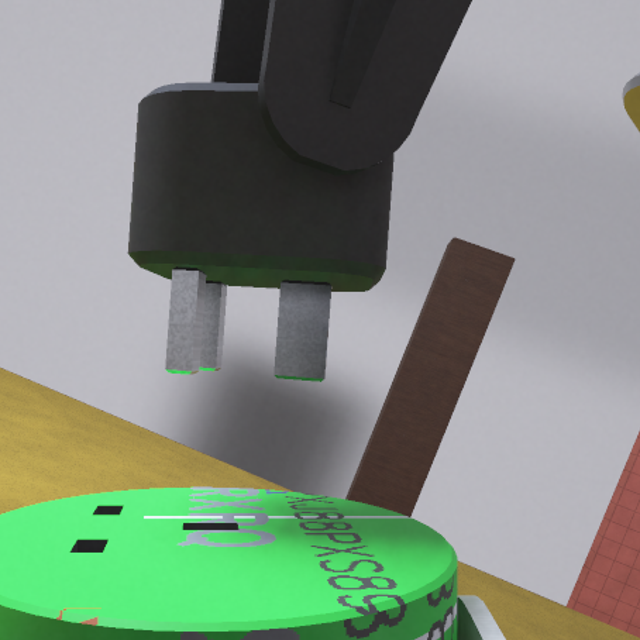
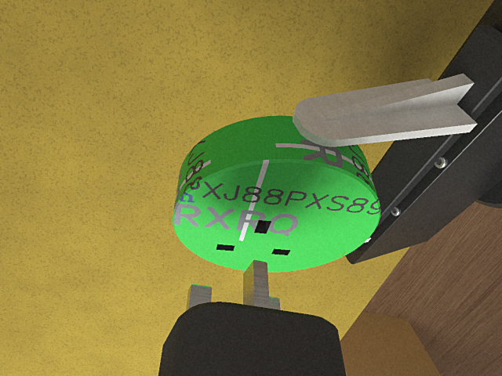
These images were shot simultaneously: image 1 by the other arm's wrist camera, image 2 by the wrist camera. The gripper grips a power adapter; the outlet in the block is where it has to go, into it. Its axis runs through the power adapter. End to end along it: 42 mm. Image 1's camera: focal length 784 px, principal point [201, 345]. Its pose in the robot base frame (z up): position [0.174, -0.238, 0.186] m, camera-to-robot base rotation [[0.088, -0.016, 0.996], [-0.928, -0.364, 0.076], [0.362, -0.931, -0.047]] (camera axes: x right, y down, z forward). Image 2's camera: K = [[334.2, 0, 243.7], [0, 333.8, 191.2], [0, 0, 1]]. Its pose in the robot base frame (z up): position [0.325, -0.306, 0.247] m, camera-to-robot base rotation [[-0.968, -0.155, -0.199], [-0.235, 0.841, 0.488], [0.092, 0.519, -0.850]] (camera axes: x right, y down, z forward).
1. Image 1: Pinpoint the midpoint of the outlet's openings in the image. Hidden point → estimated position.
[161, 526]
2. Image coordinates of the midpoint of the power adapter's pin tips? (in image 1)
[253, 376]
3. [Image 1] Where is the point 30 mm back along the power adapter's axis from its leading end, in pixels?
[266, 192]
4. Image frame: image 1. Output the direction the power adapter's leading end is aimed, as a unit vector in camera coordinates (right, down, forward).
[-0.07, 1.00, 0.00]
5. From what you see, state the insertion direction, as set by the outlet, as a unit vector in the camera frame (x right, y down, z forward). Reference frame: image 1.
[0.00, 1.00, 0.02]
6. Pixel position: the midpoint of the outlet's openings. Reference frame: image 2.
[258, 237]
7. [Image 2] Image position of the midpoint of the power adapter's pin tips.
[245, 279]
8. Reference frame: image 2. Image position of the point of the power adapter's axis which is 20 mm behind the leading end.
[245, 352]
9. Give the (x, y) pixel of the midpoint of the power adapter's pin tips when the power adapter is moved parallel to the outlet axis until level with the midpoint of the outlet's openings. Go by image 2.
[245, 214]
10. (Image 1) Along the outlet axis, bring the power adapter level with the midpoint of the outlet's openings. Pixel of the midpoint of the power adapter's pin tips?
[253, 515]
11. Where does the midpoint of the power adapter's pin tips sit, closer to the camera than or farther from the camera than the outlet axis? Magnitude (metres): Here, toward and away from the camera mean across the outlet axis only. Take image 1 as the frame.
farther, 0.007 m
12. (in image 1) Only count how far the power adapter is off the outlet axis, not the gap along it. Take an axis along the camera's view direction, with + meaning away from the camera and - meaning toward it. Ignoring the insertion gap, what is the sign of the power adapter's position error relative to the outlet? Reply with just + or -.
+
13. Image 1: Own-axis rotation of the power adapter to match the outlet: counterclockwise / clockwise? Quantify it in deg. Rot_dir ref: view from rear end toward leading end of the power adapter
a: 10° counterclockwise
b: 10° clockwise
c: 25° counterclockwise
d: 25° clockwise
a
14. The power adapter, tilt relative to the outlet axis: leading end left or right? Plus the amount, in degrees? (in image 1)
left, 4°
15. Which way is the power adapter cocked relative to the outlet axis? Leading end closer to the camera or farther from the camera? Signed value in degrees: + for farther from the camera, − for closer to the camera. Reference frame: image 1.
-1
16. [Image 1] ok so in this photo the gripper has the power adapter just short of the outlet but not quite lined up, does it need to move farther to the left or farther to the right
farther to the left
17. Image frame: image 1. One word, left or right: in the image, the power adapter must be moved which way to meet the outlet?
left
